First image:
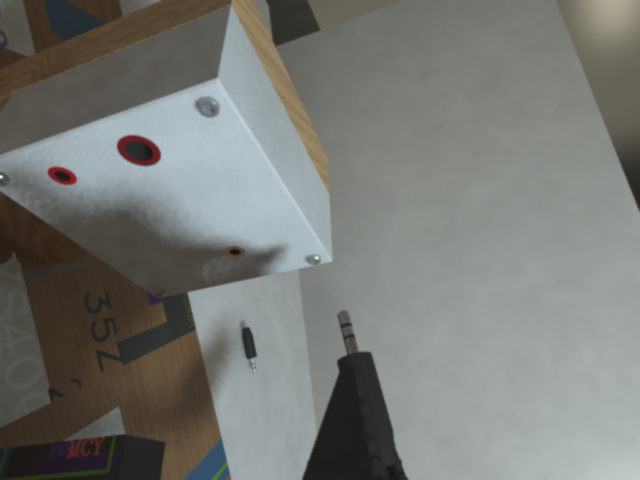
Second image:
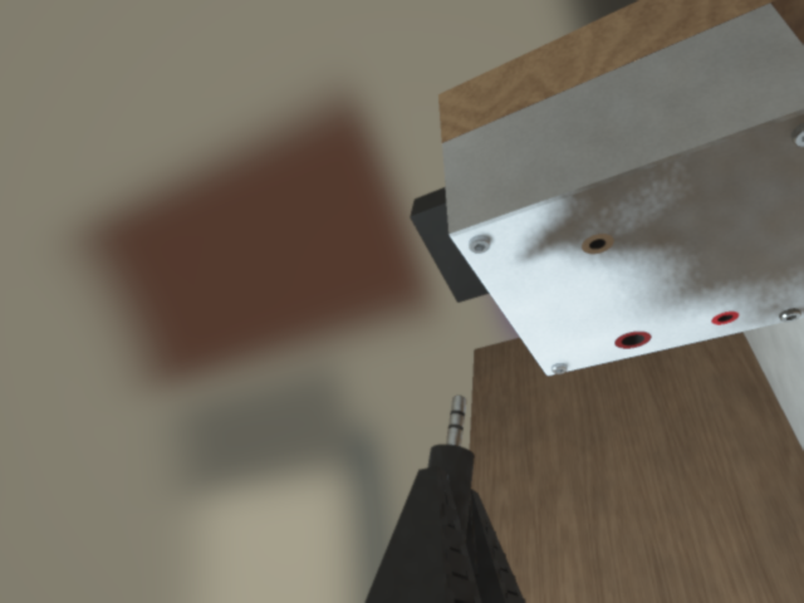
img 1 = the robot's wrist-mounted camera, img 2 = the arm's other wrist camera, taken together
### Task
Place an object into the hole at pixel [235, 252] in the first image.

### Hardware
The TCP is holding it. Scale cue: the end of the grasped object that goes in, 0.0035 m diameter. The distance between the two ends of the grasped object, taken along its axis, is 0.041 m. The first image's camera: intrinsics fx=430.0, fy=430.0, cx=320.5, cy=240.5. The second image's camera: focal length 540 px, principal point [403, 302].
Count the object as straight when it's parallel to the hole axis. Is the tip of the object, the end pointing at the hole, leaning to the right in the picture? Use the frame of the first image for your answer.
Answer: No
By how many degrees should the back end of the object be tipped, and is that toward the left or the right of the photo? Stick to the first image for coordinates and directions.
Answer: 11°, toward the left.
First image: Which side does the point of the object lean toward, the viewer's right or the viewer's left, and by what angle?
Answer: The viewer's left, 11°
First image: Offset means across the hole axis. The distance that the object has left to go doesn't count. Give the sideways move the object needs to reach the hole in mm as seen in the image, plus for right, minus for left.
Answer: -35.3 mm
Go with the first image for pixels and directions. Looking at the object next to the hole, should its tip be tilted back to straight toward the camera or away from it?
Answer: Its tip should be tilted back away from the camera.
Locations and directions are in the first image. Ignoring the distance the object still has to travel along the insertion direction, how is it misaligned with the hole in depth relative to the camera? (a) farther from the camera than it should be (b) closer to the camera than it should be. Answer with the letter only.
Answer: b
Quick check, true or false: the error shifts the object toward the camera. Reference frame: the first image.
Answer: True
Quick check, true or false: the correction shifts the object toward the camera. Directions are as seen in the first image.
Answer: False
